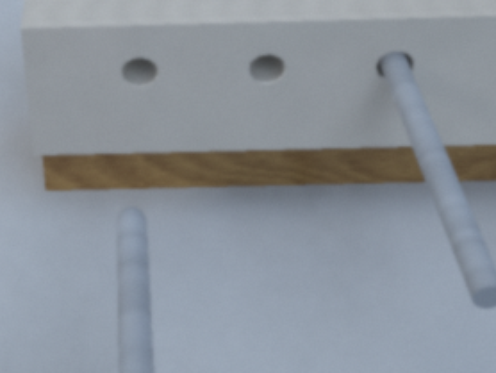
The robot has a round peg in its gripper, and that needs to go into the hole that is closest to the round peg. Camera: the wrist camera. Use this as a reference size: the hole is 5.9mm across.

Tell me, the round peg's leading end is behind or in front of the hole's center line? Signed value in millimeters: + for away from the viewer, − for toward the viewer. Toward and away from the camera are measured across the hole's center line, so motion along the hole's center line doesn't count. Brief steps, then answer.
Tip at [131, 210], hole at [139, 72]
Gap along the axis ≈ 25.3 mm
Pushed straight in, it lands at [127, 86]
Its miss has a component of 13.1 px away from the viewer
Scale that way ≈ 4.59 px/mm
Offset = 13.1 / 4.59 = 2.9 mm
Answer: 2.9
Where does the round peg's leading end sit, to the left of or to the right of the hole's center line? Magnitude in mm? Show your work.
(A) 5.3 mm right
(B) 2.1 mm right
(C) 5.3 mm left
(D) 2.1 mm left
Tip at [131, 210], hole at [139, 72]
Gap along the axis ≈ 25.3 mm
Pushed straight in, it lands at [127, 86]
Its miss has a component of 12.4 px to the left
Scale that way ≈ 6.02 px/mm
Offset = 12.4 / 6.02 = 2.1 mm
Answer: D
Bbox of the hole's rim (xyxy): [121, 58, 157, 86]
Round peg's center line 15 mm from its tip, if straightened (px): [134, 307]
